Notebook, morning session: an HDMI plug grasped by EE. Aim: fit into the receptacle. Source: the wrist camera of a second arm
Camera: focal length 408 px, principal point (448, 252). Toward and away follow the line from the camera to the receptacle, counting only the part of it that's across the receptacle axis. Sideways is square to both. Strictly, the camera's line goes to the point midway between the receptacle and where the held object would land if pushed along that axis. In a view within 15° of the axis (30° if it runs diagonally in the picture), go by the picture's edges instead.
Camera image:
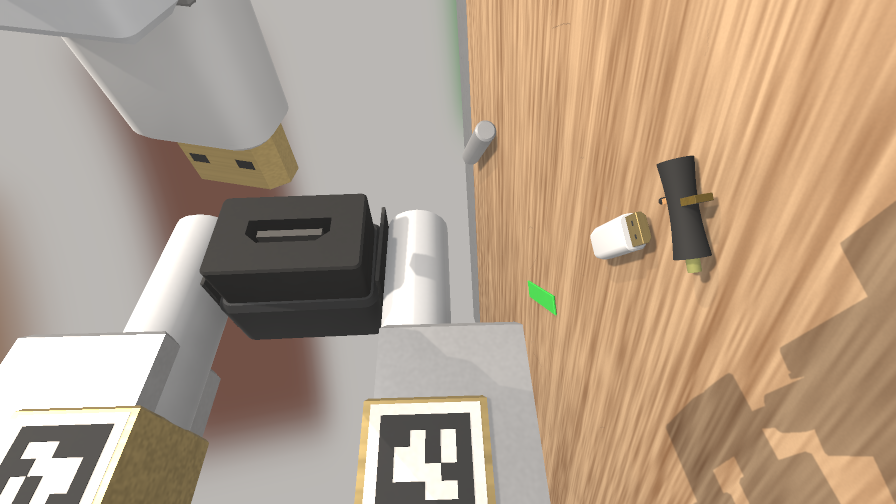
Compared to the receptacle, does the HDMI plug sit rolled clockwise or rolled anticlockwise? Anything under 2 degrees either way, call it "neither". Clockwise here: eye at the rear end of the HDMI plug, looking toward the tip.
Clockwise
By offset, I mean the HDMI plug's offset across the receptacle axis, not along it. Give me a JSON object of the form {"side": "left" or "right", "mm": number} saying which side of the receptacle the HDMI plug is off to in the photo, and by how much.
{"side": "left", "mm": 2}
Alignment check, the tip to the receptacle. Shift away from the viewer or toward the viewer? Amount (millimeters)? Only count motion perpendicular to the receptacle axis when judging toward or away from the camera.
Away, 2 mm
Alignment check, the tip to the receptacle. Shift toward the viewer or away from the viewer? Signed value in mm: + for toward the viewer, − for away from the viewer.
-2
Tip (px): (244, 173)
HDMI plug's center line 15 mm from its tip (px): (187, 71)
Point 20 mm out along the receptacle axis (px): (239, 136)
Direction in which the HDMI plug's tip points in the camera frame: [-0.01, 0.57, 0.82]
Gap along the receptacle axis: 16 mm
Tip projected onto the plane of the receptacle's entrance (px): (283, 242)
